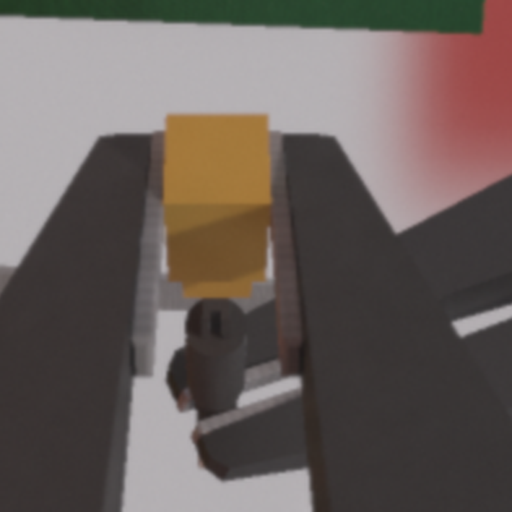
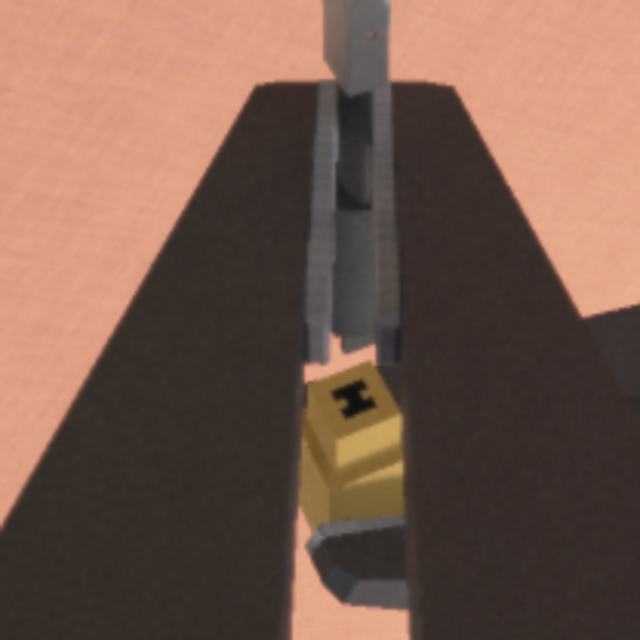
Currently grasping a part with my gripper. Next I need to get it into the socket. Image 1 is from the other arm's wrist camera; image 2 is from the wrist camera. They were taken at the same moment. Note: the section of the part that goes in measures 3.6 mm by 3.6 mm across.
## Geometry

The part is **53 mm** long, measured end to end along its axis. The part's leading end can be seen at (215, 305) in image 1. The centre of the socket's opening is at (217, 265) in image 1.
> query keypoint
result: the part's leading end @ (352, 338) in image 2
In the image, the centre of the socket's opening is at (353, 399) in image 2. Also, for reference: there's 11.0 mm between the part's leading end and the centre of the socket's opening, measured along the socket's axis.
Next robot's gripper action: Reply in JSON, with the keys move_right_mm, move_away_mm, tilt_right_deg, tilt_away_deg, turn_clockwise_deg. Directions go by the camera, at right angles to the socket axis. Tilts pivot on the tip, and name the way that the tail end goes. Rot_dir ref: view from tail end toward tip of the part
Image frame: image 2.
{"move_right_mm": 0.2, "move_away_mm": -0.1, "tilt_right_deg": 0, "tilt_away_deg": 0, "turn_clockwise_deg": 0}

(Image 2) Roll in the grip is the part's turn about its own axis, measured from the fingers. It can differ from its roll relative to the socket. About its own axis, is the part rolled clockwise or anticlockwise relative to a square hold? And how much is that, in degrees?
anticlockwise, 25.2 deg

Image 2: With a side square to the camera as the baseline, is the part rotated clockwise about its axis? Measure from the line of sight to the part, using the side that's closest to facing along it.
no
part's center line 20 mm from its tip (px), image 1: (216, 370)
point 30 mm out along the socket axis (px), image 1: (217, 368)
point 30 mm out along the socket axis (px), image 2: (355, 222)
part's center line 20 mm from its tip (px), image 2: (353, 215)
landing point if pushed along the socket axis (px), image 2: (352, 398)
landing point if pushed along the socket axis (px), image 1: (215, 264)
